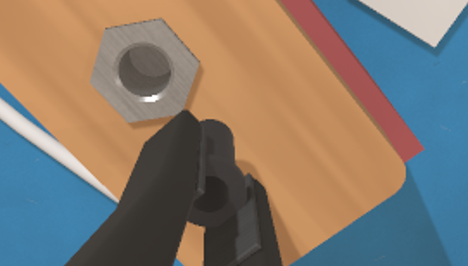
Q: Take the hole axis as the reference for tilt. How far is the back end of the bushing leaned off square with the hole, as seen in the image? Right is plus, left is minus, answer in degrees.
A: 2°
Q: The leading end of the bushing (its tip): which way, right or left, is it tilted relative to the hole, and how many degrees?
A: Left, 2°
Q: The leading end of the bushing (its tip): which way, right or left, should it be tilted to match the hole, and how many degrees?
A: Right, 2°
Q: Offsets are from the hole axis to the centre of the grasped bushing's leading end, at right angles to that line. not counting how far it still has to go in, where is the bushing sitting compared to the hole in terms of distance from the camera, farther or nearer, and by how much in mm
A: farther, 8.1 mm
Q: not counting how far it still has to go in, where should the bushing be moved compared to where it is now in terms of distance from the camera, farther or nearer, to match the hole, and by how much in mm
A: nearer, 8.1 mm
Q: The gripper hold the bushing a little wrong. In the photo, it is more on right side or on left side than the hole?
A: Right side
